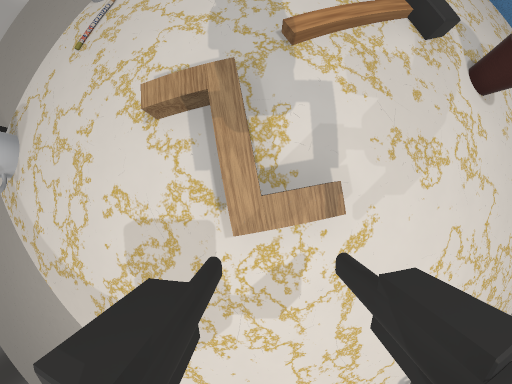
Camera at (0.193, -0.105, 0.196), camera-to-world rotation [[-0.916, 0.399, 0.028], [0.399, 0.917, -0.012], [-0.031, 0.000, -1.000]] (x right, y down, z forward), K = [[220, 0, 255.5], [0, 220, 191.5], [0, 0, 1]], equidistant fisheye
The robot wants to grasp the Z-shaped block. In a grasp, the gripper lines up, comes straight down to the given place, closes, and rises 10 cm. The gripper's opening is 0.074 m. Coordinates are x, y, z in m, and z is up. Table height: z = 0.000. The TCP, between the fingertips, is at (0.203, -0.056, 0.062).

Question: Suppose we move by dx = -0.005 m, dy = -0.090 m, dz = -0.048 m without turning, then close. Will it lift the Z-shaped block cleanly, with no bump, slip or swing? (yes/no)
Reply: yes
